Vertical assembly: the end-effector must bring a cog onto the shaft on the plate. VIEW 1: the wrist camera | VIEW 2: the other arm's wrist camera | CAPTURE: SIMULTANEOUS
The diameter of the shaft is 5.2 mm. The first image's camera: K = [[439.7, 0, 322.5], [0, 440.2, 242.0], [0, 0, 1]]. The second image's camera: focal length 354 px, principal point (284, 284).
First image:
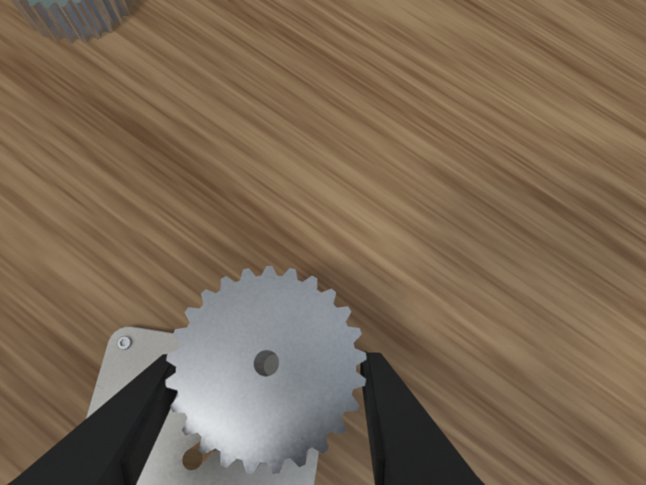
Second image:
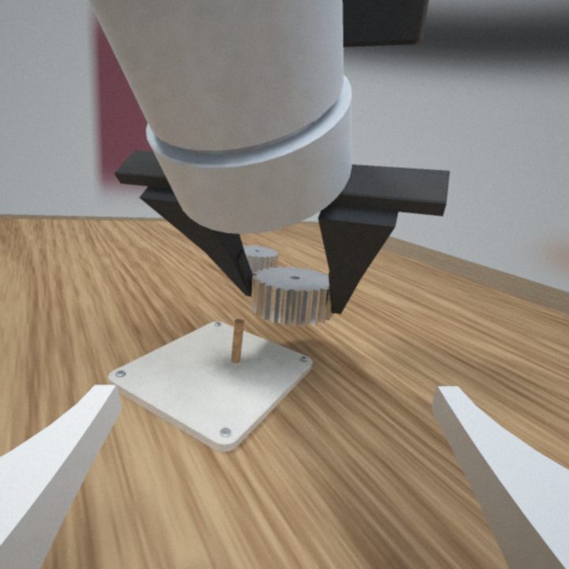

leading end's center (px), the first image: (274, 365)
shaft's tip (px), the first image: (192, 459)
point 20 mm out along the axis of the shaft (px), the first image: (172, 476)
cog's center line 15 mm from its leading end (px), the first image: (268, 363)
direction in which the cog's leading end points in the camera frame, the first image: [0.00, 0.30, 0.95]
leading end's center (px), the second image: (292, 309)
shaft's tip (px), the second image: (239, 321)
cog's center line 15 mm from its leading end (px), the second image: (294, 283)
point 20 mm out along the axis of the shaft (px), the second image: (243, 285)
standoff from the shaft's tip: 4.0 mm
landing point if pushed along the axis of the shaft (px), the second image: (291, 315)
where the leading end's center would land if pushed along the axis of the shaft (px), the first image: (275, 365)
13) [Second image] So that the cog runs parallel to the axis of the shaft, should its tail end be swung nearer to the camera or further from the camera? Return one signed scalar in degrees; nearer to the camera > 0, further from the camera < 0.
+2
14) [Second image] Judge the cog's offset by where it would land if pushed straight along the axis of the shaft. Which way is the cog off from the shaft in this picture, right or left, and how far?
Right, 27.4 mm
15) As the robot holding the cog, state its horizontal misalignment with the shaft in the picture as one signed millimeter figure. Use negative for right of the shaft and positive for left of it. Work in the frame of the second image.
-27.4 mm
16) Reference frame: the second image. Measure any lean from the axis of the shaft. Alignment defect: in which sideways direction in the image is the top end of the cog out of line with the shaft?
Left
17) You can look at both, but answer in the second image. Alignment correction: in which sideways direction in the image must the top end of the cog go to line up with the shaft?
Right
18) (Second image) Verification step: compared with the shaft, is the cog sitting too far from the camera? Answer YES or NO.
YES
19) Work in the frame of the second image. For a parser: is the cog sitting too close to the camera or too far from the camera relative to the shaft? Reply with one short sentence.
It is too far from the camera.
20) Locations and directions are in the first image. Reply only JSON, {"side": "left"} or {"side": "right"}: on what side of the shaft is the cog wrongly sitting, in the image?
{"side": "right"}
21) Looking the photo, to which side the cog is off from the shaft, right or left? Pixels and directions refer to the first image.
Right
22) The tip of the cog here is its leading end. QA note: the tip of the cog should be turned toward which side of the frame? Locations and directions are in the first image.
Left
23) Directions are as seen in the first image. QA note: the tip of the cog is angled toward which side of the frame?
Right
